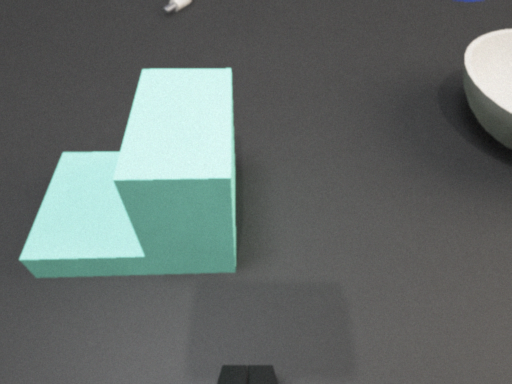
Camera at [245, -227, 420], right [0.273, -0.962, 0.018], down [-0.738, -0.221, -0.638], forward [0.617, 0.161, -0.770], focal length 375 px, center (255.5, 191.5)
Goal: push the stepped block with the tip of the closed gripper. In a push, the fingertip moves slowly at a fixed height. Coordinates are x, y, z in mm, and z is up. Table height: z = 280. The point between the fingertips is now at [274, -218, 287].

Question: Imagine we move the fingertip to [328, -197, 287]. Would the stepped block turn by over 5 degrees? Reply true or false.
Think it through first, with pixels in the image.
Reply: The push goes from [247, 381] to [236, 231].
In the image, it goes mostly up.
The center of mass is at [167, 183]. Projected to the push's height, it's at [173, 207].
The push's line passes right of the center of mass.
Pushing up, right of the center of mass, turns it counterclockwise.
Answer: true
